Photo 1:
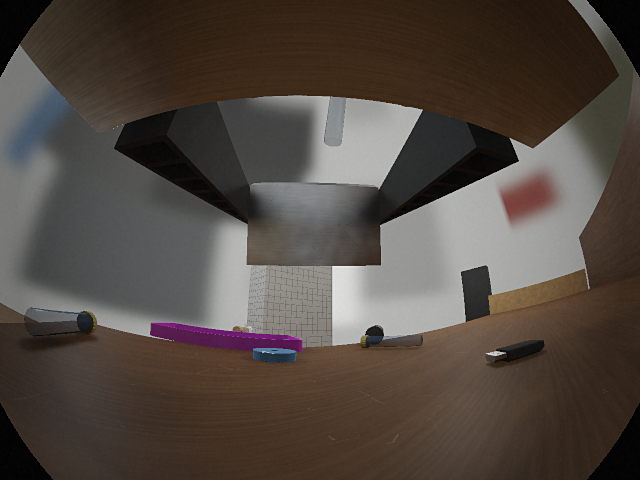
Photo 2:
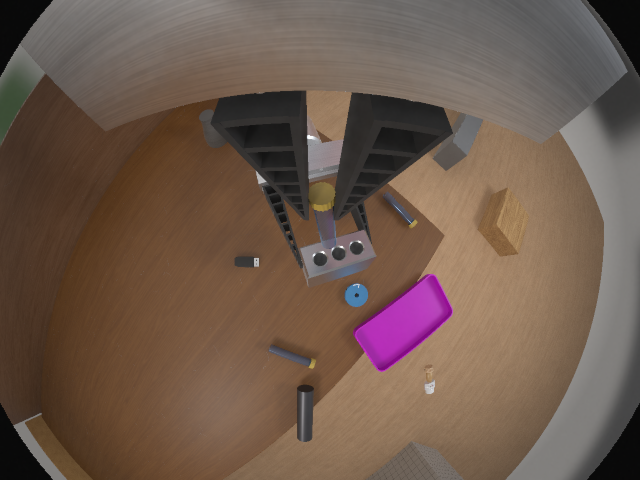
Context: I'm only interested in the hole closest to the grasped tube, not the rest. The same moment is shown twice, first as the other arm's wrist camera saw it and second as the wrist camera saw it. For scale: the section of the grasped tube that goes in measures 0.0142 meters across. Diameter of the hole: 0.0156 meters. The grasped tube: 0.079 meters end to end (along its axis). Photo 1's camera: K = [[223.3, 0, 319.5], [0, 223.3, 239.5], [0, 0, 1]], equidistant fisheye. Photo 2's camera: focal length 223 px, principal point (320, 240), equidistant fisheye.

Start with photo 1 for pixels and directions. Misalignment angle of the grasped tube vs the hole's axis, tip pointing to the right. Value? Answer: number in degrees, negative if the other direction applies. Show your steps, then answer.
Tip at (332, 142)
30 mm back along its center line: (336, 113)
If it were straight, that would be at (331, 113)
The difference has a component of 4.4 px to the right
At about 1.2 px/mm, that's 4.4 / 1.2 = 3.7 mm
Its rear end leans asin(3.7 / 30) = 7° that way, so its tip points to the left
Answer: -7
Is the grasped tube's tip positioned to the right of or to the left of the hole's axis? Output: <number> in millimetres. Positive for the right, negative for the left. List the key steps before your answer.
Tip at (332, 142), hole at (343, 192)
Gap along the axis ≈ 41.1 mm
Pushed straight in, it lands at (333, 191)
Its miss has a component of 9.9 px to the left
Scale that way ≈ 1.38 px/mm
Offset = 9.9 / 1.38 = 7.2 mm
Answer: -7.2
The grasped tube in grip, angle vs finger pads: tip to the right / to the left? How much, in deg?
7° left
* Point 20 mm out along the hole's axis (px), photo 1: (342, 167)
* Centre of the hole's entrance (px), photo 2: (320, 258)
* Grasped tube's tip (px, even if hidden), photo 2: (328, 242)
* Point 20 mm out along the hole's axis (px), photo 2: (320, 252)
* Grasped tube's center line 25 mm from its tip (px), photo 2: (327, 230)
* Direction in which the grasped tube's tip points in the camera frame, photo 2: [0.10, 0.39, 0.91]
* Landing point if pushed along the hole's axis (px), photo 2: (326, 257)
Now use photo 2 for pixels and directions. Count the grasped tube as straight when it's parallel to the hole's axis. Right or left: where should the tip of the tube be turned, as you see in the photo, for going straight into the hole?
left
